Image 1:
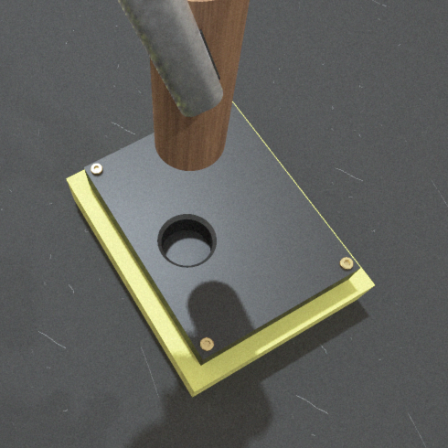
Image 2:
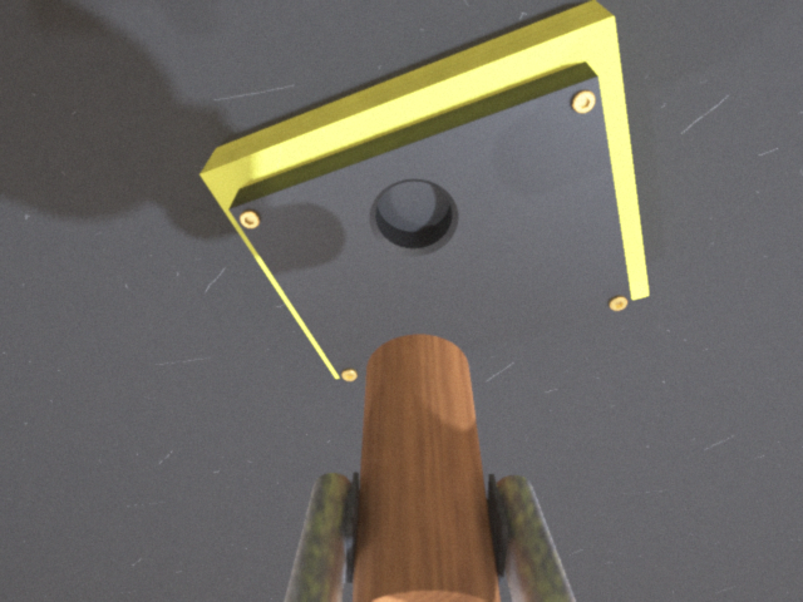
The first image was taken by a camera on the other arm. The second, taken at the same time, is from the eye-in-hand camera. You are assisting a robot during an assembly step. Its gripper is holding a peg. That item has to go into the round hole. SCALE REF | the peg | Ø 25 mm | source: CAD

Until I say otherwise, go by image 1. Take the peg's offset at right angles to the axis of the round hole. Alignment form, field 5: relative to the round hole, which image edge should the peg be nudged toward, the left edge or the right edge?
Right edge
